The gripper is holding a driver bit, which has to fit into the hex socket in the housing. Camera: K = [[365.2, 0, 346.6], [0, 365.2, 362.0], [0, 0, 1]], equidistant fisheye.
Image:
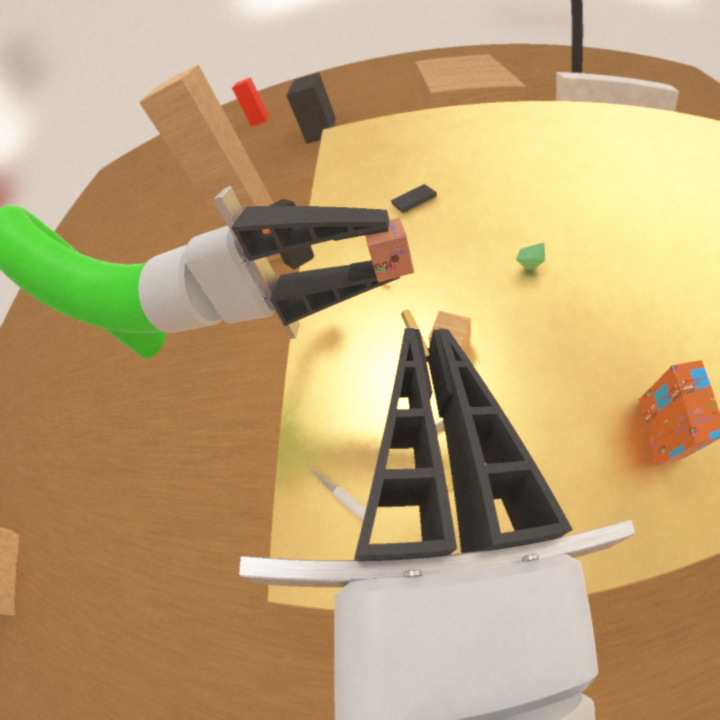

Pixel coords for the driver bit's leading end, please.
[405, 312]
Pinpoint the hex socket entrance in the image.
[395, 259]
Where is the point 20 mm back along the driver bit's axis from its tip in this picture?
[418, 340]
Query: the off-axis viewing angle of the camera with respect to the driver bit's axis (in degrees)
42 deg
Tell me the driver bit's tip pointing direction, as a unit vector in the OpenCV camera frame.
[-0.16, -0.71, 0.69]
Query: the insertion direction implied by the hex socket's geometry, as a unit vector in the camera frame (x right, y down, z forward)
[-0.05, -0.74, 0.68]
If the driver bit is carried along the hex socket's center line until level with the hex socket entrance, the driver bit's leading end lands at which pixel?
[391, 259]
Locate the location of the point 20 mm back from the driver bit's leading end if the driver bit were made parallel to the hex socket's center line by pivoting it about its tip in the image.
[413, 341]
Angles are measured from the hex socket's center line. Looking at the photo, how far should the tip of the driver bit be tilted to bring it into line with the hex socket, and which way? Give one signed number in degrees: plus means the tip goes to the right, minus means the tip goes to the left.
7°
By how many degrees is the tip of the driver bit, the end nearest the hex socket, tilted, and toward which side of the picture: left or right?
7° to the left
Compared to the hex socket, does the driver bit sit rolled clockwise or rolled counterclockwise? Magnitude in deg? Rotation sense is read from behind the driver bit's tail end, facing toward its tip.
Hard to tell from this view: probably between 28 deg clockwise and 3 deg counterclockwise. I'd look again from closer, or from another side.
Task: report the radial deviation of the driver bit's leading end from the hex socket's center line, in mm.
2.3 mm
